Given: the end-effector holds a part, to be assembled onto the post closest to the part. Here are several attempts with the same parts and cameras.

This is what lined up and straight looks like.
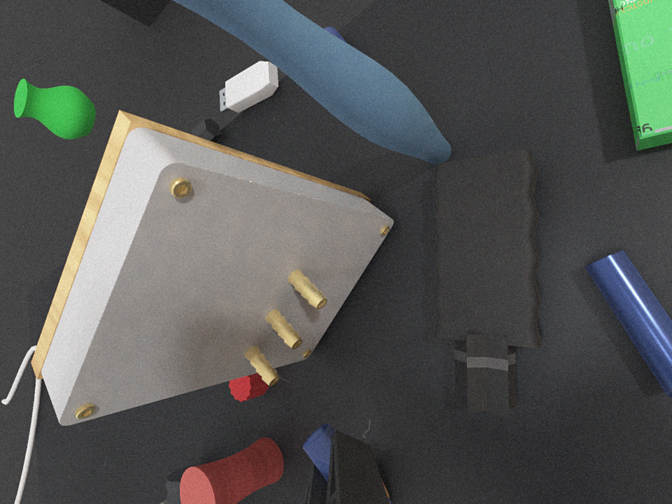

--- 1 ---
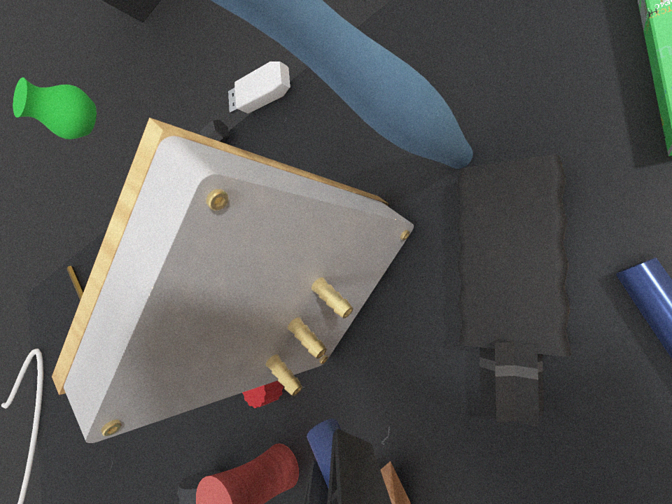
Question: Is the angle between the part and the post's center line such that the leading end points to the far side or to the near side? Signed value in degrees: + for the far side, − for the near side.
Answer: 6
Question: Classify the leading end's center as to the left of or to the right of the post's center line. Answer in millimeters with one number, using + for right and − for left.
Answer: -1.5
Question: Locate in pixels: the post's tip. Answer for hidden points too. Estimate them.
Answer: (297, 391)
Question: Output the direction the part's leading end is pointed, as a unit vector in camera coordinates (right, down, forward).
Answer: [-0.44, -0.64, 0.63]
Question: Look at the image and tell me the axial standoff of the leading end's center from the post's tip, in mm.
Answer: 15.5 mm
